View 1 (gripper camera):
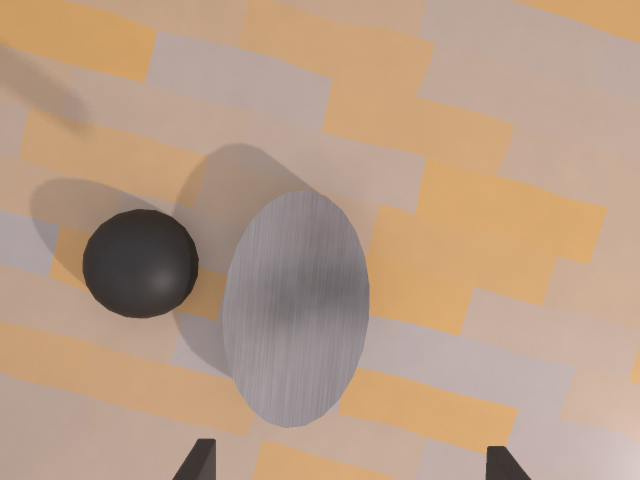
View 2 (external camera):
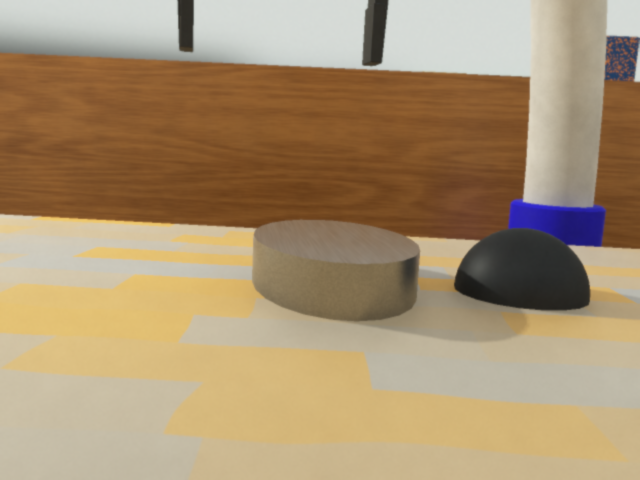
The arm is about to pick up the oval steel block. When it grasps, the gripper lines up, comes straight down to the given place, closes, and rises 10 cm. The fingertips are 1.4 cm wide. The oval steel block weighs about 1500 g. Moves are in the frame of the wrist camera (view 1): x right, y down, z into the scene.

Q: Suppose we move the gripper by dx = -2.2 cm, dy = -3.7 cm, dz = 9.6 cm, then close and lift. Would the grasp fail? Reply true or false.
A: false

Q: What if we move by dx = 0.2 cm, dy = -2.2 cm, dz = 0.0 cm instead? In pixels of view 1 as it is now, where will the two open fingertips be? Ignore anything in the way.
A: [223, 395] and [492, 402]

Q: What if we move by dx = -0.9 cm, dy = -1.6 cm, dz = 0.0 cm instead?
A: [189, 415] and [457, 422]

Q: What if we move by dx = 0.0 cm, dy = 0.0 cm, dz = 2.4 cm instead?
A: [231, 429] and [460, 435]

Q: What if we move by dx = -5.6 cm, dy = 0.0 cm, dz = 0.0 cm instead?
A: [48, 462] and [316, 469]

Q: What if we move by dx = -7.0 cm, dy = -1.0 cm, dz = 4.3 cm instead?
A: [80, 386] and [284, 391]
